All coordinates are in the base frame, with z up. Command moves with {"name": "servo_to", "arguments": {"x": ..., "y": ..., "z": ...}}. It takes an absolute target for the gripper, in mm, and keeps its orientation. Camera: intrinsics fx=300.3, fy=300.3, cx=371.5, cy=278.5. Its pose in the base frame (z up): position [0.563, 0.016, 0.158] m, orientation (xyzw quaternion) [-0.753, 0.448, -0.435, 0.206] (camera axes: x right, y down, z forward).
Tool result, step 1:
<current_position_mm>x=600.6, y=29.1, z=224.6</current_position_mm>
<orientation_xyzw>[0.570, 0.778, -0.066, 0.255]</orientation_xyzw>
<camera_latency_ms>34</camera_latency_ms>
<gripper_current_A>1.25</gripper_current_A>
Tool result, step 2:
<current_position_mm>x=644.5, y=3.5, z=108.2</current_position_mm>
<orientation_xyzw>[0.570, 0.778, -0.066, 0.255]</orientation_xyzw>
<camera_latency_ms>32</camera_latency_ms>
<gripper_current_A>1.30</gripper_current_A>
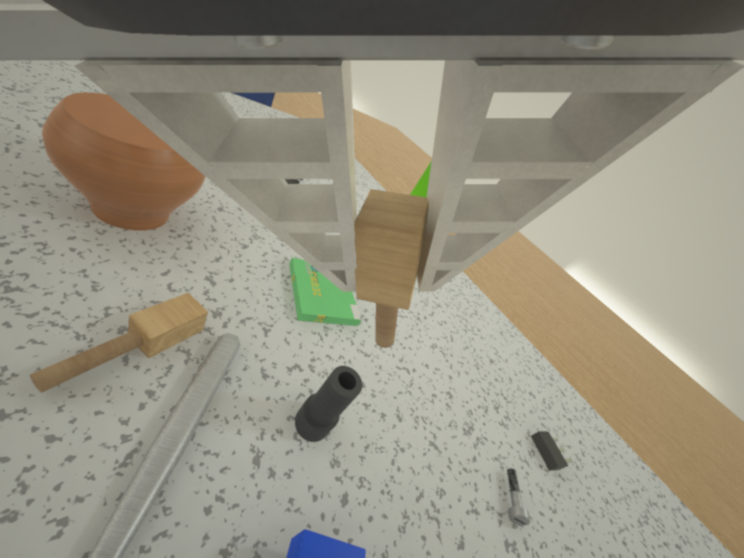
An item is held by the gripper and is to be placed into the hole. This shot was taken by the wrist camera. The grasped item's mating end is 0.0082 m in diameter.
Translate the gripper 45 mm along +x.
{"name": "servo_to", "arguments": {"x": 689.5, "y": 3.5, "z": 108.2}}
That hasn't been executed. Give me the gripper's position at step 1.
x=600.6, y=29.1, z=224.6
